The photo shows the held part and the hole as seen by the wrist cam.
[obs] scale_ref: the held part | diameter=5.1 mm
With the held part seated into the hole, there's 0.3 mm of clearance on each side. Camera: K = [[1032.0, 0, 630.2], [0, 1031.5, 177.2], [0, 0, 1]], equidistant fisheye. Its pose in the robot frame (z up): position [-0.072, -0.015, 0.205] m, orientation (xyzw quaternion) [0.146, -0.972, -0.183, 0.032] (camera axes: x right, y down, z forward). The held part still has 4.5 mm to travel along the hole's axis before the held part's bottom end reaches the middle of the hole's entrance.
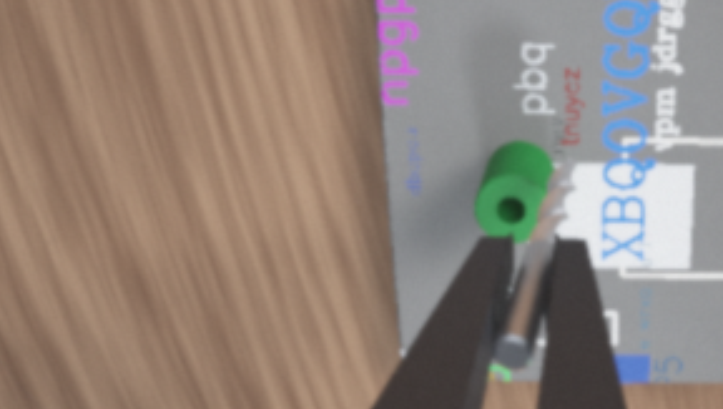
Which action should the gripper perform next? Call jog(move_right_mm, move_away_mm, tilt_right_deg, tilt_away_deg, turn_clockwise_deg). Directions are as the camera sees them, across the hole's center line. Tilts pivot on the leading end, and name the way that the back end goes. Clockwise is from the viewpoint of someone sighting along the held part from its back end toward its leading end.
jog(-8.6, 11.8, 3, 1, 0)
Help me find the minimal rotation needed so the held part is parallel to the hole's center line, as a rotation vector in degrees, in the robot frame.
[0, -3, 0]
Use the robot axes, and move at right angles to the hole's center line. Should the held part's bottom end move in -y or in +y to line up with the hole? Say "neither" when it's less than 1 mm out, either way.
+y
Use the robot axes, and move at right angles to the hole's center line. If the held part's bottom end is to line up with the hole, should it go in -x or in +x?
+x
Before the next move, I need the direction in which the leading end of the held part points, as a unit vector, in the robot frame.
[-0.06, 0.01, -1.00]
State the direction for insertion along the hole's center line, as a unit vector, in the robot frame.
[0.00, 0.00, -1.00]
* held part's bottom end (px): (567, 170)
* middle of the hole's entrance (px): (511, 210)
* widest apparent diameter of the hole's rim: 30 px
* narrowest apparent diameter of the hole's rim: 27 px
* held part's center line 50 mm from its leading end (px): (530, 295)
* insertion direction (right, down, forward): [-0.01, -0.36, 0.93]
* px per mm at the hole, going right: 5.4
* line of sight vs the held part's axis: 20°
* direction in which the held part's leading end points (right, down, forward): [0.04, -0.34, 0.94]
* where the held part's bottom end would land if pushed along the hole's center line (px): (568, 161)
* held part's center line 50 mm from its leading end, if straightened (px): (549, 304)
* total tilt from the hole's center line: 3°
